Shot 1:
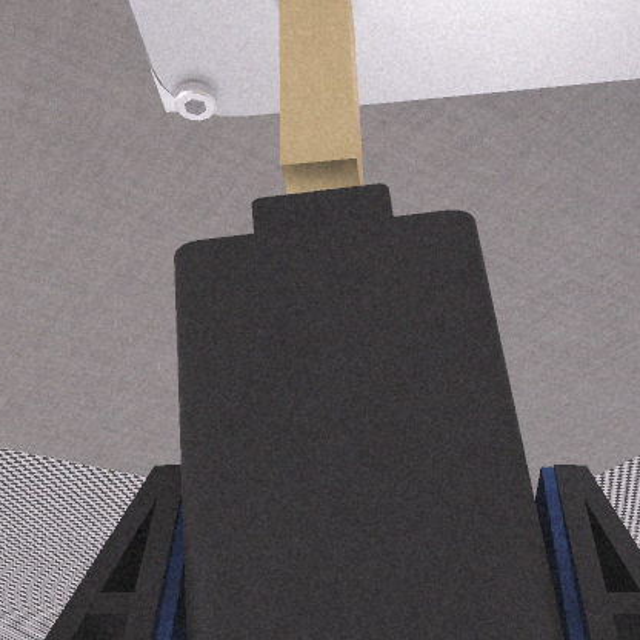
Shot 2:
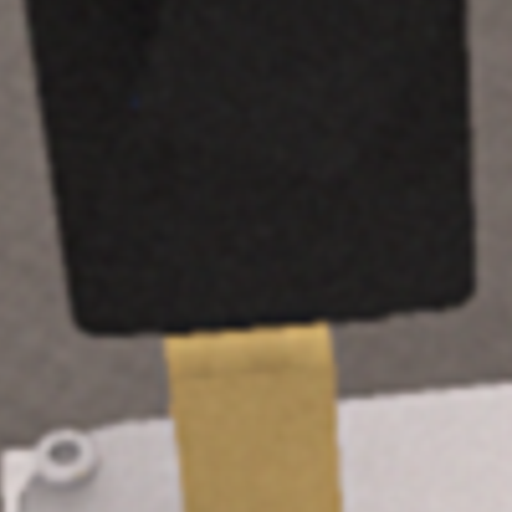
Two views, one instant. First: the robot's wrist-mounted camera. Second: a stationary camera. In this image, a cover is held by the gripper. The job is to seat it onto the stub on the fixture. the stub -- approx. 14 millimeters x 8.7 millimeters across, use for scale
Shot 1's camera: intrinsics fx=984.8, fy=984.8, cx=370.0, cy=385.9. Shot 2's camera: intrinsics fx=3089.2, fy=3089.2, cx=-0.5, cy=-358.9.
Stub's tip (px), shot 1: (325, 201)
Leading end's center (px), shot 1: (326, 244)
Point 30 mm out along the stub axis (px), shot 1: (333, 424)
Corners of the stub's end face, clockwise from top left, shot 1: (280, 165), (356, 158), (366, 233), (298, 239)
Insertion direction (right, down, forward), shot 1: [-0.05, -0.88, 0.48]
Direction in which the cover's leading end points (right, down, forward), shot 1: [-0.12, -0.88, 0.47]
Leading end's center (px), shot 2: (269, 265)
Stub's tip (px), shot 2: (246, 336)
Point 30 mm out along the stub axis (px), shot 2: (225, 72)
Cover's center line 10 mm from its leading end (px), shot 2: (261, 183)
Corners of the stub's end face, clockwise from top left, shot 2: (161, 308), (321, 291), (334, 365), (170, 381)
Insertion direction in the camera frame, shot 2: [0.10, 0.84, 0.54]
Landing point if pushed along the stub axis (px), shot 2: (274, 334)
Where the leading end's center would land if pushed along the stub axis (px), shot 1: (324, 188)

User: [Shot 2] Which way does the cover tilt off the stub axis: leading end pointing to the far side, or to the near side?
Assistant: Far side

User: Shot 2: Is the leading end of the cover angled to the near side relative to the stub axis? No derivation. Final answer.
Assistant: No

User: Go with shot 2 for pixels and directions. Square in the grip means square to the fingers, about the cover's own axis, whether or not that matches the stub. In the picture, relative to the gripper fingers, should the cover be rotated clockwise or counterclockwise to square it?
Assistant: It should be rotated clockwise.

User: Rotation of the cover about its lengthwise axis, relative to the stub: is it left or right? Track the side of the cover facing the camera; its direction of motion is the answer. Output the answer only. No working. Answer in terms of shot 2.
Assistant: Left

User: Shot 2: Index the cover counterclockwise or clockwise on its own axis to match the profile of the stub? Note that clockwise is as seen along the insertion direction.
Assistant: Counterclockwise

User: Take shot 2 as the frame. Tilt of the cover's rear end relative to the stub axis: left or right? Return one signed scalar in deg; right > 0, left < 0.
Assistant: -1

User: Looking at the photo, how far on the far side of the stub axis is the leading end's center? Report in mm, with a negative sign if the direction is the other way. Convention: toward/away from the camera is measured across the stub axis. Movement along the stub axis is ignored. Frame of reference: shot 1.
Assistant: -2.4
